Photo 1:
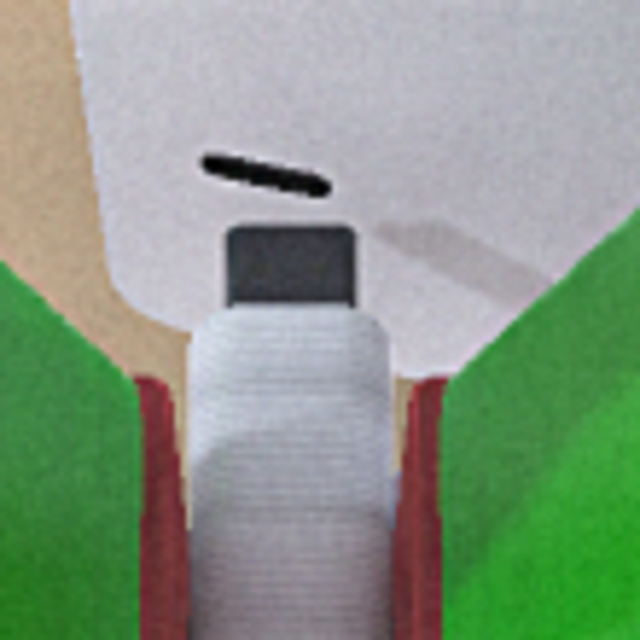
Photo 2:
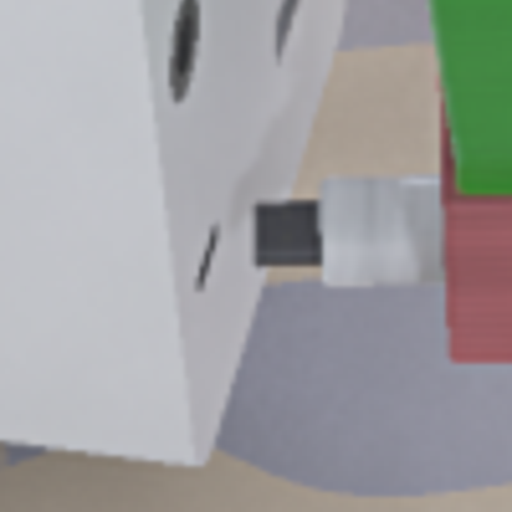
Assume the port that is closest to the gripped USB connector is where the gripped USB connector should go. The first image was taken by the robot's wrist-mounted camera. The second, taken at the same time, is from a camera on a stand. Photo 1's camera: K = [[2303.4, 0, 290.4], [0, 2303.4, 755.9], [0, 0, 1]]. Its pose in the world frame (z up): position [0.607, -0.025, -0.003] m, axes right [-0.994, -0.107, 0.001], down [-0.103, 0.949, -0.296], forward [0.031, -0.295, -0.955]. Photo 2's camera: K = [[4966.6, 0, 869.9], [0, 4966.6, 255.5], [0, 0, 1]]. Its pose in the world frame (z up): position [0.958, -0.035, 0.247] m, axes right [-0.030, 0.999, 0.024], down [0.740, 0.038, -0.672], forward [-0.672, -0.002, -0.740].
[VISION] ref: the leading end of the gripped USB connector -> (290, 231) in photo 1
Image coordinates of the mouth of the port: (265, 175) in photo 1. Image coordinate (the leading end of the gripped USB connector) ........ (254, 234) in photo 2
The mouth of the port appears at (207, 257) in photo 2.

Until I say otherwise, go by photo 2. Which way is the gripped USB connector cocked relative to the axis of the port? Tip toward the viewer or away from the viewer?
toward
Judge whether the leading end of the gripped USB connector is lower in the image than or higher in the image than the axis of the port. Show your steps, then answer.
Tip at (254, 234), port at (207, 257)
Gap along the axis ≈ 4.4 mm
Pushed straight in, it lands at (212, 229)
Its miss has a component of 28.1 px toward the top of the picture
Scale that way ≈ 9.73 px/mm
Offset = 28.1 / 9.73 = 2.9 mm
Answer: higher
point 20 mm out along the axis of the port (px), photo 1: (192, 455)
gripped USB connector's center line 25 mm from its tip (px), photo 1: (290, 606)
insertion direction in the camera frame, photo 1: [0.22, -0.93, 0.29]
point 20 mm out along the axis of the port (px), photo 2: (398, 281)
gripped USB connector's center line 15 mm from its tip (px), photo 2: (400, 229)
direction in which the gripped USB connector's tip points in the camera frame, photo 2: [-1.00, 0.03, -0.08]
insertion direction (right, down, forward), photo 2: [-0.99, -0.12, 0.08]
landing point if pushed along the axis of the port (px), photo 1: (306, 171)
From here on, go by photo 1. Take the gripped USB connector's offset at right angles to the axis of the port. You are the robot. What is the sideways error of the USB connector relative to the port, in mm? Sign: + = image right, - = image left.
+2.4 mm
